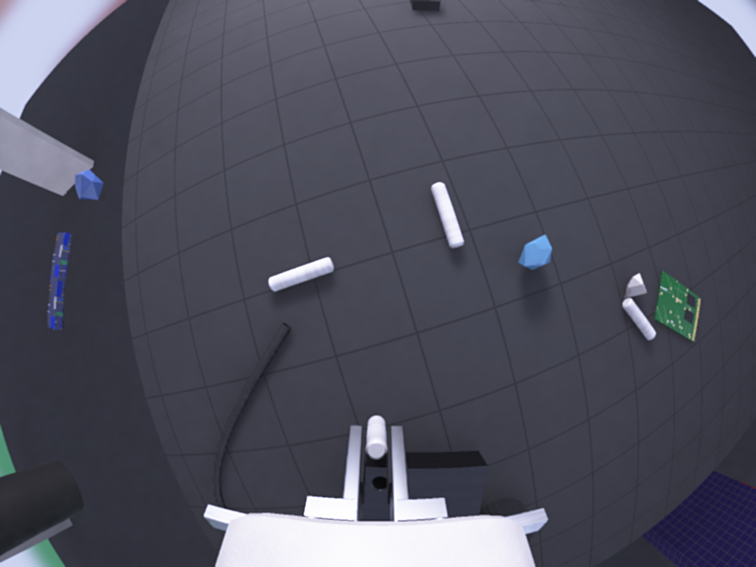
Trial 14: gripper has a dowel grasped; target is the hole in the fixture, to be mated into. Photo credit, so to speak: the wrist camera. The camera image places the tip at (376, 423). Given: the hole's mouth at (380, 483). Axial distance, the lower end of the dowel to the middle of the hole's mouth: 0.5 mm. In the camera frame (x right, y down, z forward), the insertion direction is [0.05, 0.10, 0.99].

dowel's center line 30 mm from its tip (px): (376, 442)
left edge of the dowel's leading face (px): (370, 422)
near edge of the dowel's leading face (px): (377, 417)
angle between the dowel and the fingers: 31°
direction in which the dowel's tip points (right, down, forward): [-0.02, 0.18, 0.98]
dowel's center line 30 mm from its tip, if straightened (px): (371, 446)
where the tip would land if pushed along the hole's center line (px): (376, 422)
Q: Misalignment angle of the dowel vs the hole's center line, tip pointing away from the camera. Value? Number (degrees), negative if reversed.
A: 5
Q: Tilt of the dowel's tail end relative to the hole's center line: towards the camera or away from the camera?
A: towards
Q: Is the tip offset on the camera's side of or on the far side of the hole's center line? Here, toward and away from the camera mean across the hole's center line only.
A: camera's side
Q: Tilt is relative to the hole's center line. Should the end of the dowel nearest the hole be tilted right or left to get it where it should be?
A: right
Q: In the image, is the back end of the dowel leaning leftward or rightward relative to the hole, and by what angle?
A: Rightward, 3°
